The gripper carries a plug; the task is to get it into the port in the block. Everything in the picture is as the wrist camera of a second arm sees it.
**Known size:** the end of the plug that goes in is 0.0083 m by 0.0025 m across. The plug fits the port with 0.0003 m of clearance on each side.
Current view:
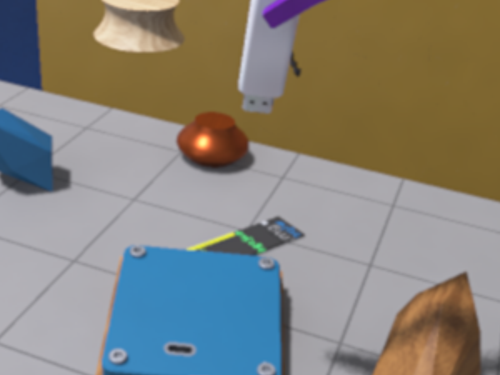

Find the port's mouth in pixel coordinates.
x=180, y=349
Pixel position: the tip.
x=257, y=109
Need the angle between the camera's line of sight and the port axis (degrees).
40.1 degrees
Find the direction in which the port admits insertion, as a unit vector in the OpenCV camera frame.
[-0.06, 0.68, 0.73]
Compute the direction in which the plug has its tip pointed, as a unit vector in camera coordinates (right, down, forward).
[-0.07, 0.59, 0.81]
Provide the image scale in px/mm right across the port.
2.9
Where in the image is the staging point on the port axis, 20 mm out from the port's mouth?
x=183, y=309
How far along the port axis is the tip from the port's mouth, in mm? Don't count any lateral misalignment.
82 mm
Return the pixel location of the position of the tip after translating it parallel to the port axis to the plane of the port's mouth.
x=228, y=309
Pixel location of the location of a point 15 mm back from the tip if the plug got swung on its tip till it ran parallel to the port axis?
x=264, y=60
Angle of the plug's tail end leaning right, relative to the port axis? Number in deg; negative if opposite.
1.4
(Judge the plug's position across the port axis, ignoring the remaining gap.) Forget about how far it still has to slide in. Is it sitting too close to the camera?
No
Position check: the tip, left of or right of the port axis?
right
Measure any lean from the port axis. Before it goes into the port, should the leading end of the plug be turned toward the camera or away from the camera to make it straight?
toward
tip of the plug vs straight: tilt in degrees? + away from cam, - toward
+6.9°
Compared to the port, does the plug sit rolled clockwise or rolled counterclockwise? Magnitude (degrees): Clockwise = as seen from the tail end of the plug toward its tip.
0.0 degrees
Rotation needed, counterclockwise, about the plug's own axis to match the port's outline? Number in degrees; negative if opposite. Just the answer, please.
0.0
